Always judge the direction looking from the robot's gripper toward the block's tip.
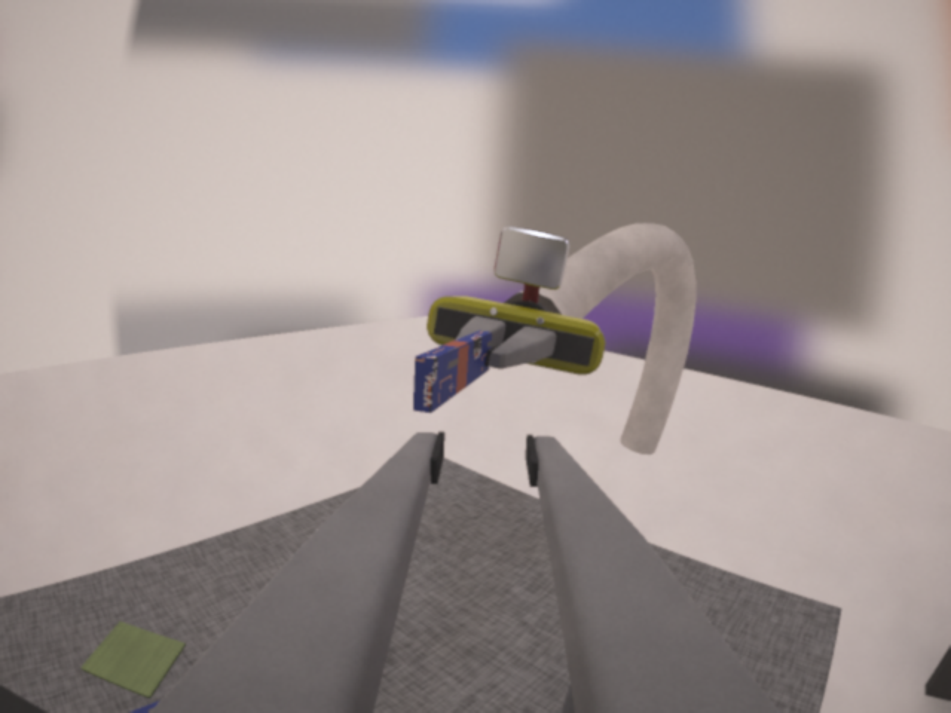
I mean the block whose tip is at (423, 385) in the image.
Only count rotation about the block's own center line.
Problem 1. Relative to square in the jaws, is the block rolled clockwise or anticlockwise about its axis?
Clockwise
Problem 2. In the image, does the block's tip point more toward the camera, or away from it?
Toward
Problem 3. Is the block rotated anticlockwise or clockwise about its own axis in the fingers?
Clockwise
